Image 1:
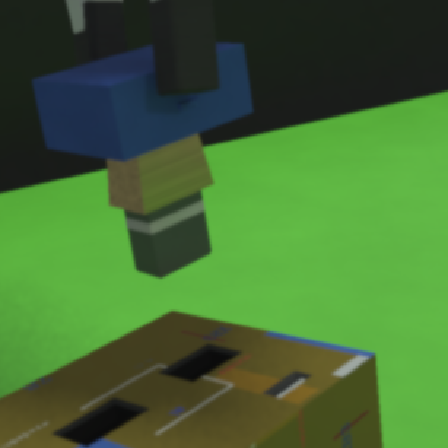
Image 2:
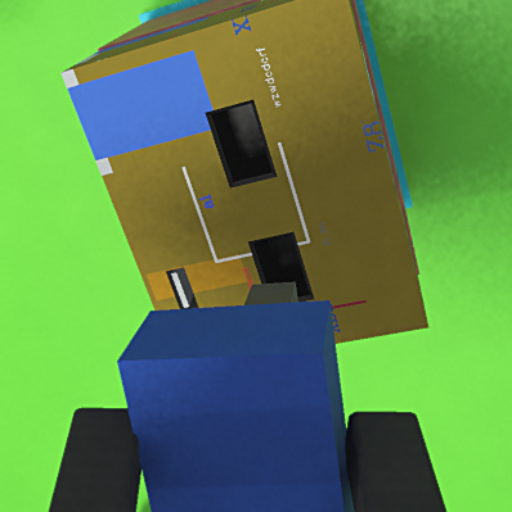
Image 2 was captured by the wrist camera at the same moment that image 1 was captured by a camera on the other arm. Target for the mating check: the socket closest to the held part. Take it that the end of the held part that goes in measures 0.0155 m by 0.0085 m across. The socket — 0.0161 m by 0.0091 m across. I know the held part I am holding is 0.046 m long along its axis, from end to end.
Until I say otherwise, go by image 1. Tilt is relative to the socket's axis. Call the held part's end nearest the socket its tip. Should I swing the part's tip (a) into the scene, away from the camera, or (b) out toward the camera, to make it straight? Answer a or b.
b

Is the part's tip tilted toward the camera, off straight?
No.

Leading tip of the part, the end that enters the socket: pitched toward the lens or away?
Away

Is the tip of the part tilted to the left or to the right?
The tip is tilted to the right.

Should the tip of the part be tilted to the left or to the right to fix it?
The tip should be tilted to the left.

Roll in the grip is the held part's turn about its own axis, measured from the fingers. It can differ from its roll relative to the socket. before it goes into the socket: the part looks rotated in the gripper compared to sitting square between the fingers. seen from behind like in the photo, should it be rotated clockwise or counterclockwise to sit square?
clockwise

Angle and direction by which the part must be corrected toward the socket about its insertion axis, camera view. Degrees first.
7.6° counterclockwise

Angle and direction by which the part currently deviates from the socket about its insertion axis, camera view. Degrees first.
7.6° clockwise

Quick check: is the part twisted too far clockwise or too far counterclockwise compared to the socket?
clockwise

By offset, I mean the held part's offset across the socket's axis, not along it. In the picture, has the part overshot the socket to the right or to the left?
It has overshot to the left.
